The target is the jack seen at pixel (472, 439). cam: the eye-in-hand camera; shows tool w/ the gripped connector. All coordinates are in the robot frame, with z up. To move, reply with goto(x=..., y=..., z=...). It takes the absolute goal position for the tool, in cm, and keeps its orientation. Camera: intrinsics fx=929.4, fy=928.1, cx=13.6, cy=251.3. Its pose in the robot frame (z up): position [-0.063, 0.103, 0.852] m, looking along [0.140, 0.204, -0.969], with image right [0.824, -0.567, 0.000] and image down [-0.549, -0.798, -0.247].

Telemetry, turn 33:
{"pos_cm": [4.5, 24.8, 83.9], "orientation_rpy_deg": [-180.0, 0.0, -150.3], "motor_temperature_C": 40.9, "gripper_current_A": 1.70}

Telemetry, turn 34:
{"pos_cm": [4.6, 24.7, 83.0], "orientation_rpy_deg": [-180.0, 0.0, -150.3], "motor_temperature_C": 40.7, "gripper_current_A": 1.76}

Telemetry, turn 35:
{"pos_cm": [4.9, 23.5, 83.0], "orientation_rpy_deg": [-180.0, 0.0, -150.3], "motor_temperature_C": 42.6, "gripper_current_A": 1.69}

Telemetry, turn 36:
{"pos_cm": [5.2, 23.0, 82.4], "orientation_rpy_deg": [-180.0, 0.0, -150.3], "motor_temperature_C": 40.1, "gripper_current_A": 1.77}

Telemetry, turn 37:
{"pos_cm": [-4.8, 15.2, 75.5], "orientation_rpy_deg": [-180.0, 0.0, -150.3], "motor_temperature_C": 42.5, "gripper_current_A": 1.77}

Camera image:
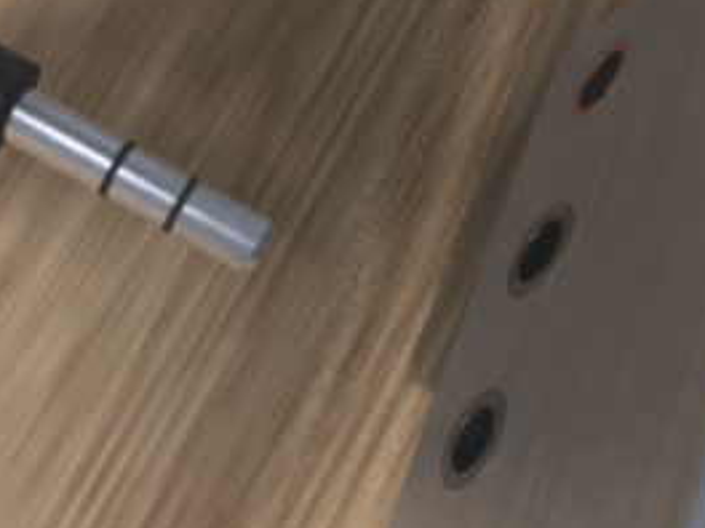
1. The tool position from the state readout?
[-4.8, 15.2, 75.5]

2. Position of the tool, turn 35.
[4.9, 23.5, 83.0]

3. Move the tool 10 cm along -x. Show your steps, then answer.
Now at [-4.8, 15.2, 75.5]
Move by [-10.0, 0.0, 0.0]
x: -4.8 - 10.0 = -14.8
y: 15.2 + 0.0 = 15.2
z: 75.5 + 0.0 = 75.5
Answer: goto(x=-14.8, y=15.2, z=75.5)
